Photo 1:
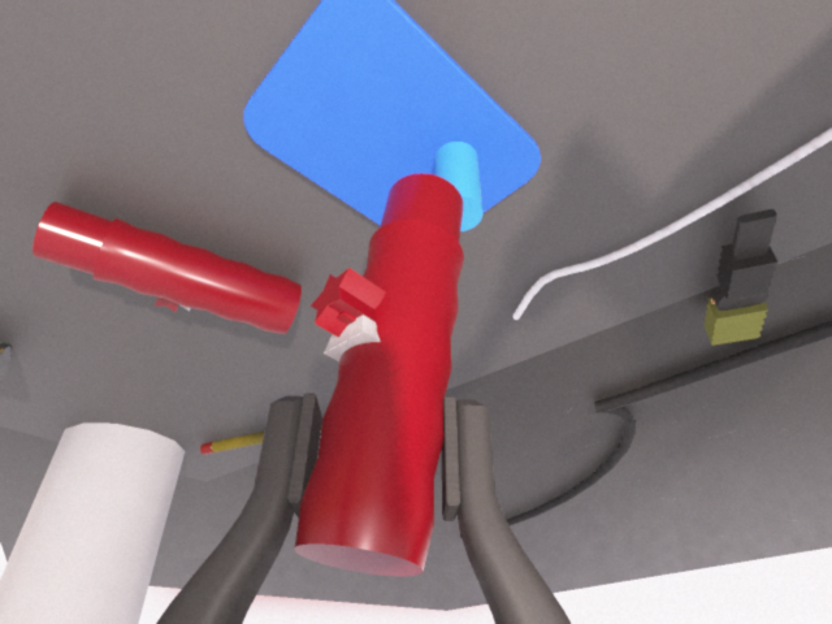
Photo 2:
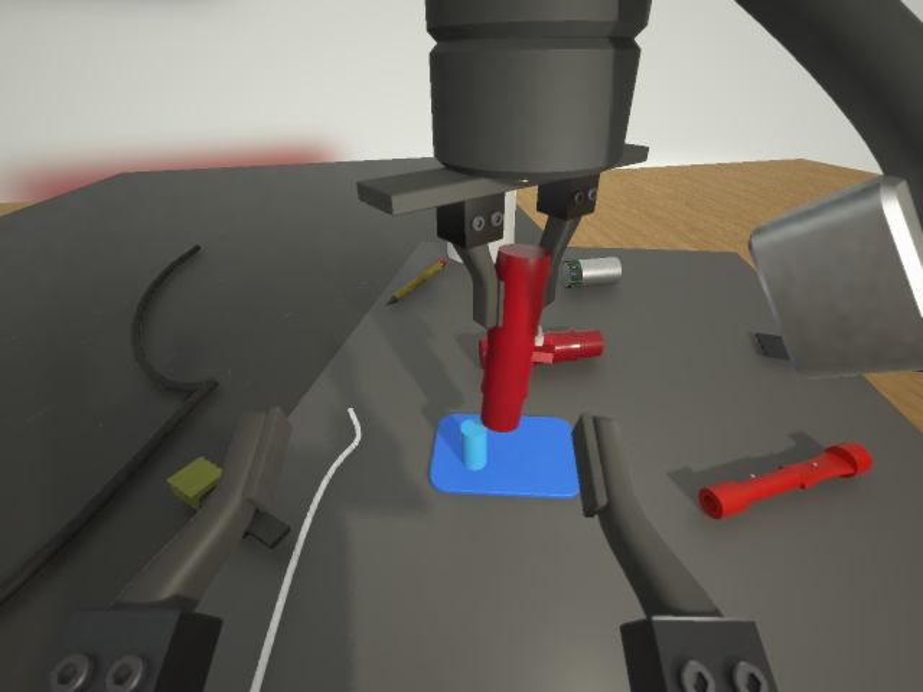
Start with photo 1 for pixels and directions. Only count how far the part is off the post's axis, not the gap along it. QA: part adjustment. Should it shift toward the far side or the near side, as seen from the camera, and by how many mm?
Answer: Far side, 9.7 mm
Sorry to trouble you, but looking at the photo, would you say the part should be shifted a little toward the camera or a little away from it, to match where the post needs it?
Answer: away
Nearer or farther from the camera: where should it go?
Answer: farther
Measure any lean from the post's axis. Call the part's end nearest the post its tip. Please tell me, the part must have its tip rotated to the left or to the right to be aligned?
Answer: To the left.
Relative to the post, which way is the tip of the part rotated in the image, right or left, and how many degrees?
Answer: Right, 7 degrees
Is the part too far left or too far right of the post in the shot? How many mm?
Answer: Left, 8.8 mm
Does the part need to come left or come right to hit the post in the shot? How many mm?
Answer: Right, 8.8 mm
